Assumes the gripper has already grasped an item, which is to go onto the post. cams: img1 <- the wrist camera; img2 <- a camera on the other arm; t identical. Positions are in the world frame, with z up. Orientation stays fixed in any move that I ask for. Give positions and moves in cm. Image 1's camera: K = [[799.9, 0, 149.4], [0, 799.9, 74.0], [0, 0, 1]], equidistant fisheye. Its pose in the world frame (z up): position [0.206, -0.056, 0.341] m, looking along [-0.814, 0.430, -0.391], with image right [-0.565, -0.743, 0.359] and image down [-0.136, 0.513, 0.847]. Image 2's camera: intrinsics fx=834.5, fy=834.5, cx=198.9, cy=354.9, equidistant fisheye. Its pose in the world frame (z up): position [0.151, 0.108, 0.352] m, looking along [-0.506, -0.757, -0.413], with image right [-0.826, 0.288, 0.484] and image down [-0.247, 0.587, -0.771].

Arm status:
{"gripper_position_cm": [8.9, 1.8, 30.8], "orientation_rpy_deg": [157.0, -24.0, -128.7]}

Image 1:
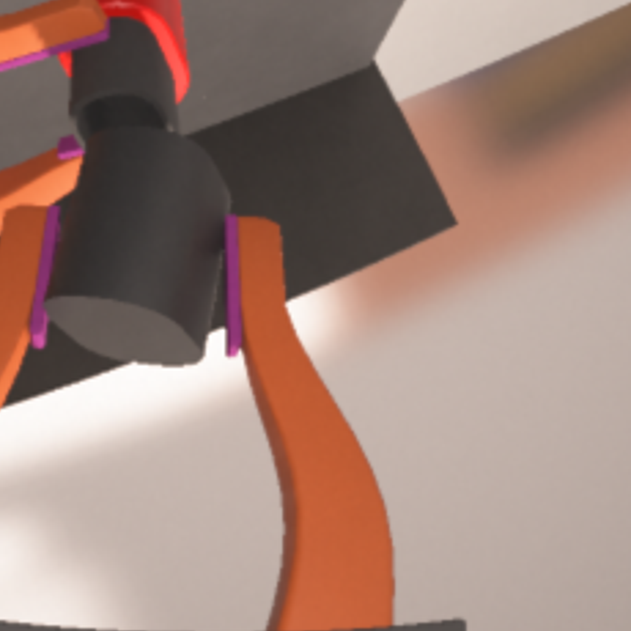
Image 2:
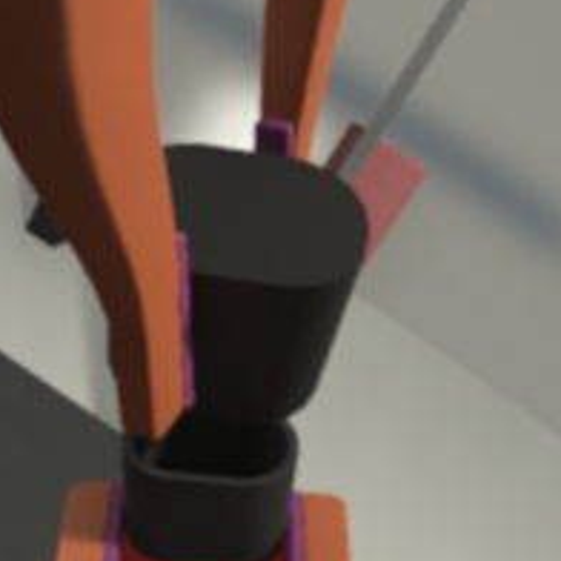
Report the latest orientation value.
[157.0, -24.0, -128.7]
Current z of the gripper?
30.8 cm
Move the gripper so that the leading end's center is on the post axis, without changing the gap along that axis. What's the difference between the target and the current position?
[0.2, 0.6, -0.1]
